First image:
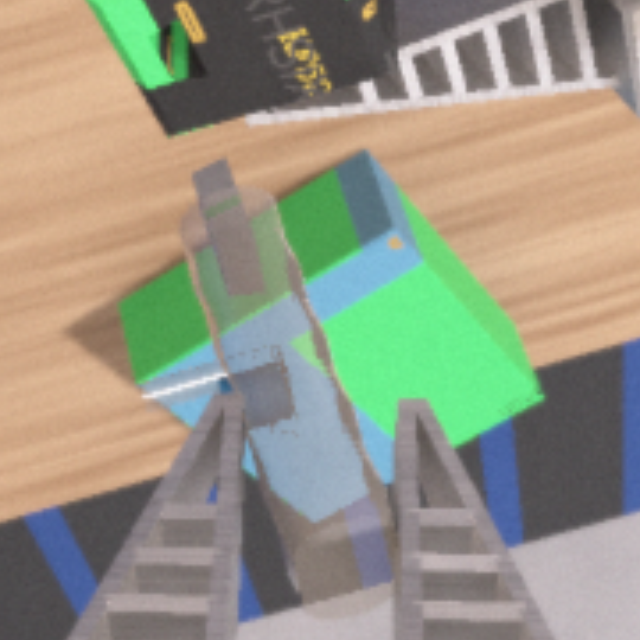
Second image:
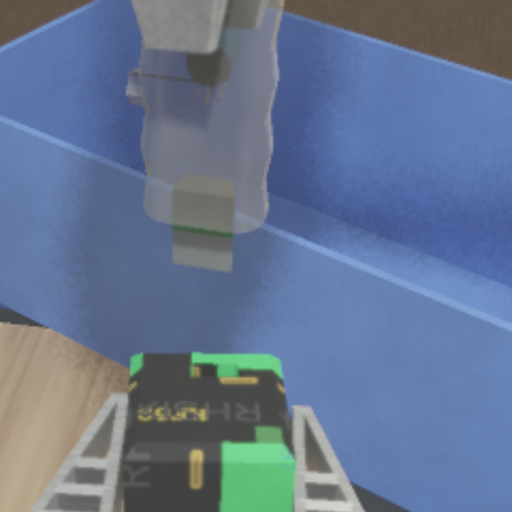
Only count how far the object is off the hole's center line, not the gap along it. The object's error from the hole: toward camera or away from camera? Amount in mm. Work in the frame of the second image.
Toward camera, 3.4 mm.
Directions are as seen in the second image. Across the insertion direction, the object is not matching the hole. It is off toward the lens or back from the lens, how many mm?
Toward the lens, 3.4 mm.
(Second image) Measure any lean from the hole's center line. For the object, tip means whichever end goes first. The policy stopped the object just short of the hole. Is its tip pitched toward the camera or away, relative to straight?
Its tip is pitched away from the camera.
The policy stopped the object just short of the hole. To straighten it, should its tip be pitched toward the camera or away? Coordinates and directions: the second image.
Its tip should be pitched toward the camera.
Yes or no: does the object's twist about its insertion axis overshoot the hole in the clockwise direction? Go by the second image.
Yes
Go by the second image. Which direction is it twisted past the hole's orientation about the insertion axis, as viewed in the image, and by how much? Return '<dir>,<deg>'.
clockwise,13.5
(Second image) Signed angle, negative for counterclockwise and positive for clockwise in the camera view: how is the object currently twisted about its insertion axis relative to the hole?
13.5°
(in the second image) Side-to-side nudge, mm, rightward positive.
1.9 mm
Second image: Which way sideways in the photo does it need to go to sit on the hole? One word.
right
